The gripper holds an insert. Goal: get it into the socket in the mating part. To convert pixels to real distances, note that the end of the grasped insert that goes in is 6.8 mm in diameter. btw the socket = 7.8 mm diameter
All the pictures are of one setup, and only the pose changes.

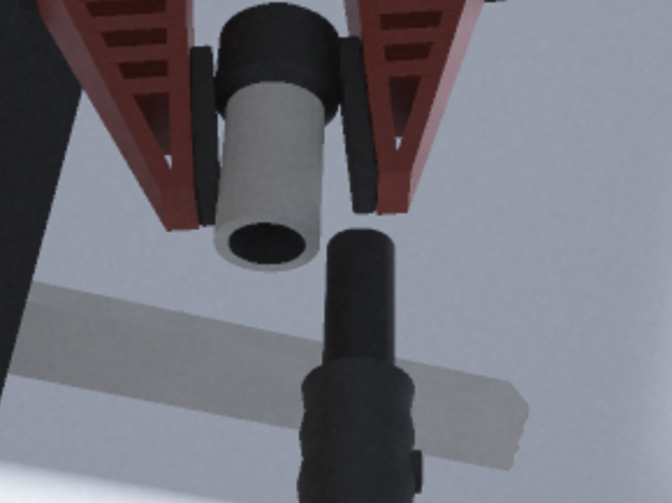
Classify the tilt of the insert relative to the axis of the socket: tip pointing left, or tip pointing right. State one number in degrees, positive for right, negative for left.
0.2
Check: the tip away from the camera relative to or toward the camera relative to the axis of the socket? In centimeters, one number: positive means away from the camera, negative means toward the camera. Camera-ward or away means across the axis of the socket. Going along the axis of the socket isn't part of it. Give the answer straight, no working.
-0.1
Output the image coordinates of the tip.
x=361, y=245
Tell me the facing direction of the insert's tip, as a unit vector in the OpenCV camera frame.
[0.00, -0.77, 0.63]

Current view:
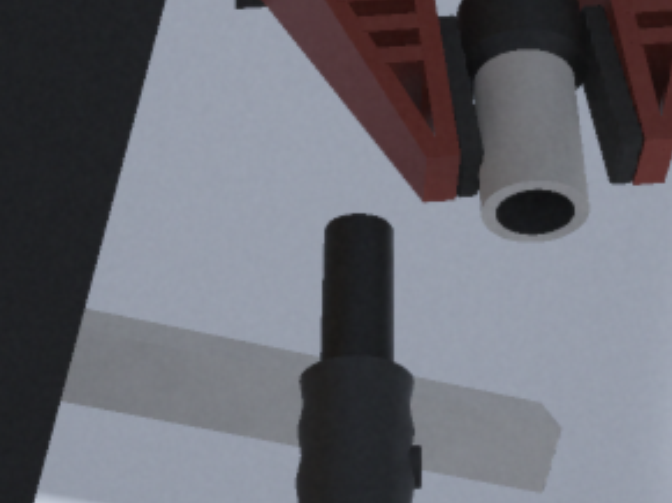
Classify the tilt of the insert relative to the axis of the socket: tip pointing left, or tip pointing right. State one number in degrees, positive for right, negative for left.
0.5
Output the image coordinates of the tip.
x=359, y=229
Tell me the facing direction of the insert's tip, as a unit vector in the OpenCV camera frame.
[0.00, -0.83, 0.56]

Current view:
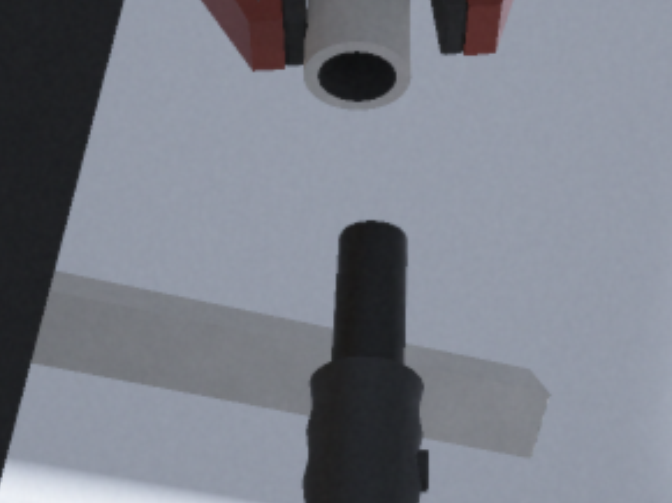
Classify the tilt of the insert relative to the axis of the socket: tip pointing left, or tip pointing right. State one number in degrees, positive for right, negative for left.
1.9
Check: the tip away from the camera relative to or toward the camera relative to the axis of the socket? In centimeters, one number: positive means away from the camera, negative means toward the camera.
1.0
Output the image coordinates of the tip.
x=373, y=237
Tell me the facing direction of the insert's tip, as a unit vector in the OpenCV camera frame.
[0.03, -0.80, 0.60]

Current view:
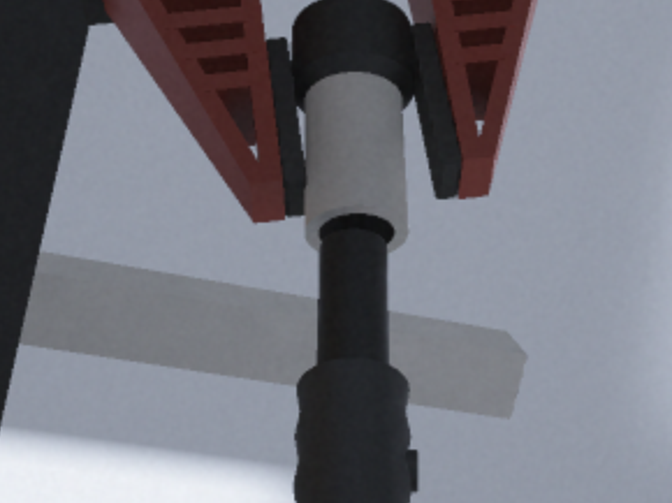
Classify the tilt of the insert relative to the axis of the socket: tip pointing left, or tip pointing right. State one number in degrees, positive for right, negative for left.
1.3
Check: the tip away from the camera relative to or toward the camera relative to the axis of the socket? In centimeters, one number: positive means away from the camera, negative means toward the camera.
-0.1
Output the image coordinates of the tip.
x=353, y=246
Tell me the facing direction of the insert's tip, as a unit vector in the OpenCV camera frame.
[-0.01, -0.77, 0.64]

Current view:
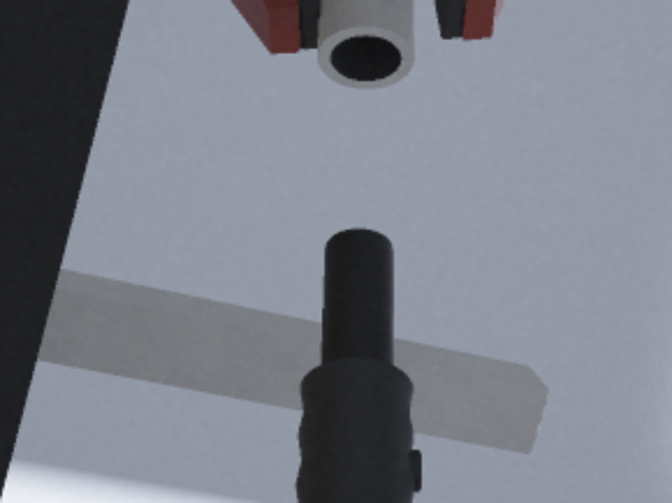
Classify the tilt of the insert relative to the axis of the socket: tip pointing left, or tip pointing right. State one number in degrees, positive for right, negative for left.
0.0
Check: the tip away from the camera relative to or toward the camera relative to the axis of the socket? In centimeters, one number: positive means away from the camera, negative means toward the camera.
0.2
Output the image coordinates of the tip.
x=359, y=246
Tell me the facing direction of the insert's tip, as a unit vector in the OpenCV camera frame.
[0.00, -0.77, 0.64]

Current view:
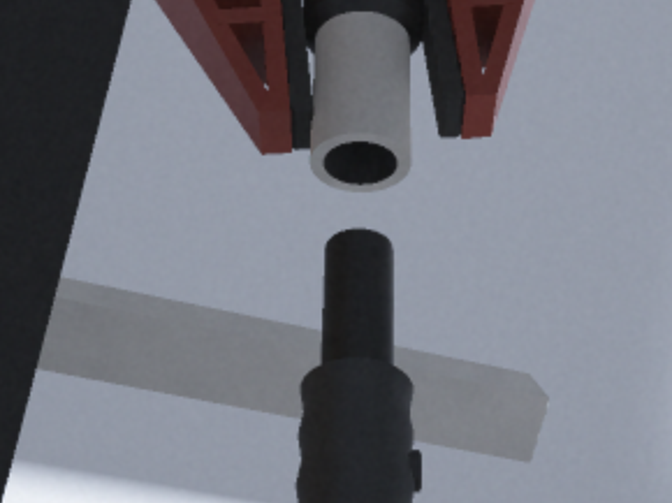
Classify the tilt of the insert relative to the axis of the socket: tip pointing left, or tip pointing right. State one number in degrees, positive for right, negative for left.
0.0
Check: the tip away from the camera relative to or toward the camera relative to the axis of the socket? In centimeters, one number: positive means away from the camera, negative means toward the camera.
0.0
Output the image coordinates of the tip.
x=359, y=246
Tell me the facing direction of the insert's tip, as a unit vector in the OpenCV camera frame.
[0.00, -0.77, 0.64]

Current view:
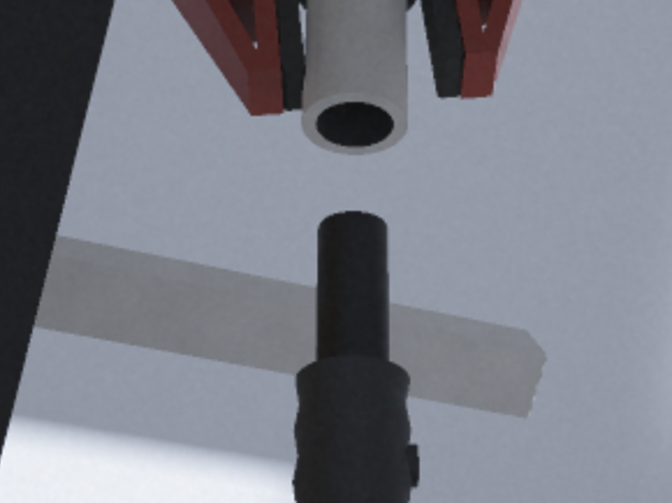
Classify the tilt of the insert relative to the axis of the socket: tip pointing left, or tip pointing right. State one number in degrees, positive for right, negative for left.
-0.6
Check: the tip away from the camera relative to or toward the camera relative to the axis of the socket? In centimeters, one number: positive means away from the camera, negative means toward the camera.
0.4
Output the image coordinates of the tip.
x=353, y=226
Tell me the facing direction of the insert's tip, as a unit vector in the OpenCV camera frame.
[-0.01, -0.84, 0.54]

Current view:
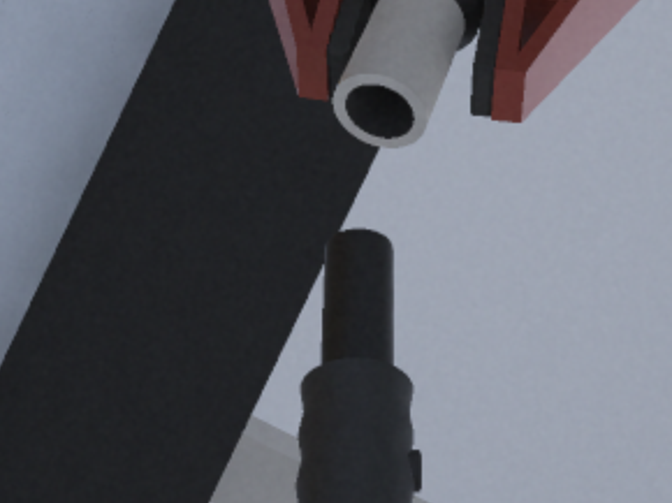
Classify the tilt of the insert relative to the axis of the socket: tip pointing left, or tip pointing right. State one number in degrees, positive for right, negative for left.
-18.2
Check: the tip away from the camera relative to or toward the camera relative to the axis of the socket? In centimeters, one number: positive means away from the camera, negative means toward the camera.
0.2
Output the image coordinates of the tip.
x=359, y=246
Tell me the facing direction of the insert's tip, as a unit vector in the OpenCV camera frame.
[0.00, -0.77, 0.64]
